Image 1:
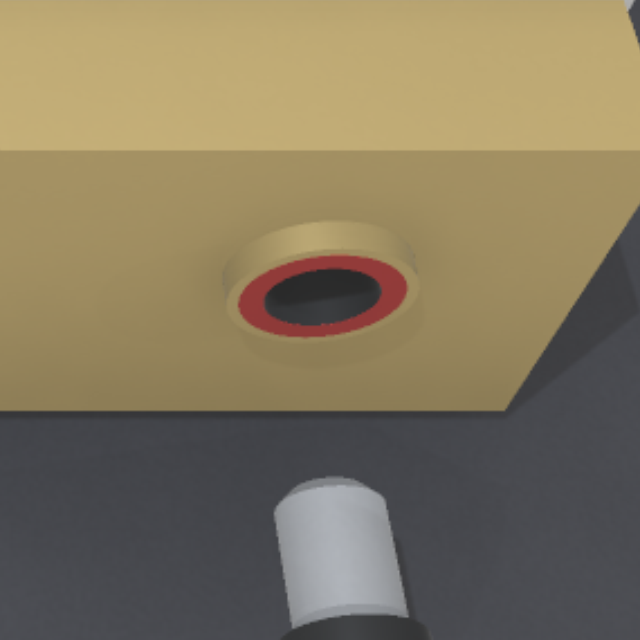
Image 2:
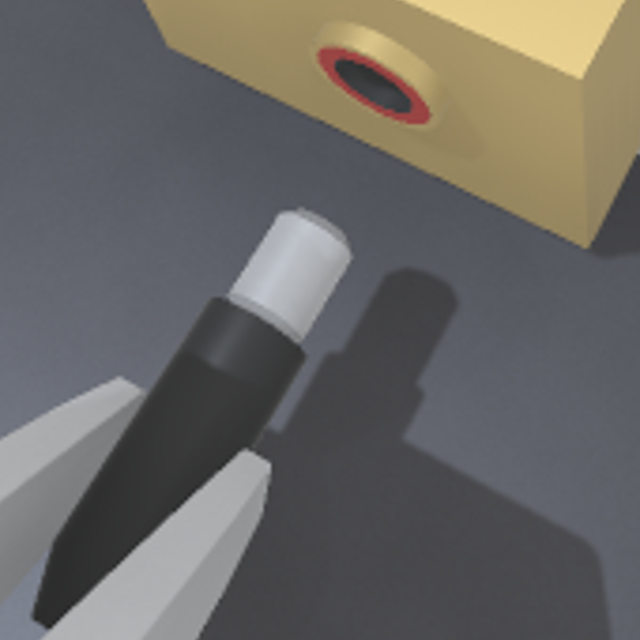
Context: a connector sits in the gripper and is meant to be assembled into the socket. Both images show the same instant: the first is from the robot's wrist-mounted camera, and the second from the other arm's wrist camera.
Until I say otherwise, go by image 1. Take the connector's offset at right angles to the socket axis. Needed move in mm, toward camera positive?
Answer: 10 mm
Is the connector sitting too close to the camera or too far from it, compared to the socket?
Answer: Too far
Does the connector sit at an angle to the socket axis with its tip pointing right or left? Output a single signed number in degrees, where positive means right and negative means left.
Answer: 0
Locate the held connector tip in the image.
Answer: (326, 493)
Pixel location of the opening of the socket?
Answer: (322, 297)
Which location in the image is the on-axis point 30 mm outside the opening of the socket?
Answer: (380, 613)
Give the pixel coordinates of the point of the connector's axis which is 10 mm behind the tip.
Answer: (345, 598)
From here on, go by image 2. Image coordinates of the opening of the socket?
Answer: (373, 86)
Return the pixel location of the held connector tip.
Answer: (321, 226)
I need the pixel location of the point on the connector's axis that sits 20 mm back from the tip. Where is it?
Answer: (229, 375)
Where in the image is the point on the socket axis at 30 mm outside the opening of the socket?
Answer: (235, 308)
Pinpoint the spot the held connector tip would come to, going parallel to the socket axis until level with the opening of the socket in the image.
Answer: (385, 122)
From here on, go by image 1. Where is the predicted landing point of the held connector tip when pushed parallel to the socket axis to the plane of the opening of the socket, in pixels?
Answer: (301, 348)
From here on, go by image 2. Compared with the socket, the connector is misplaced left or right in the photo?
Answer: Right
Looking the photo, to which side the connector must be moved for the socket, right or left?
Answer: Left
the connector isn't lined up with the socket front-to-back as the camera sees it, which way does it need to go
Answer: forward, toward the camera
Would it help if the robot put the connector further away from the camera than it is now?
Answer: No
